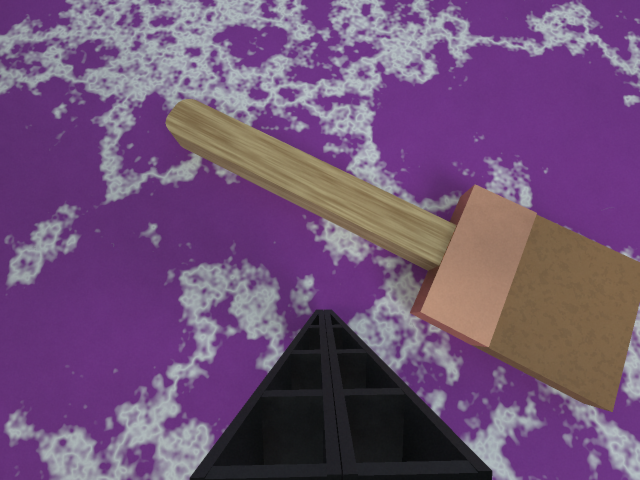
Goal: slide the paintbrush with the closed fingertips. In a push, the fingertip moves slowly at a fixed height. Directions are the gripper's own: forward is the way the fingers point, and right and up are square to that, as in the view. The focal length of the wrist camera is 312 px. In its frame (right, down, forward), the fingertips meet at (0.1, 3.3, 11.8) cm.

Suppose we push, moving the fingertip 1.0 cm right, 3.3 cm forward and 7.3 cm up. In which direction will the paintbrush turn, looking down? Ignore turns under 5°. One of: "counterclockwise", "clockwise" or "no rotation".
clockwise

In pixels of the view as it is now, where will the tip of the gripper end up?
(344, 142)

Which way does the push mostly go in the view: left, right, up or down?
up

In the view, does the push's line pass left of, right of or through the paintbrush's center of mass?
Left of it
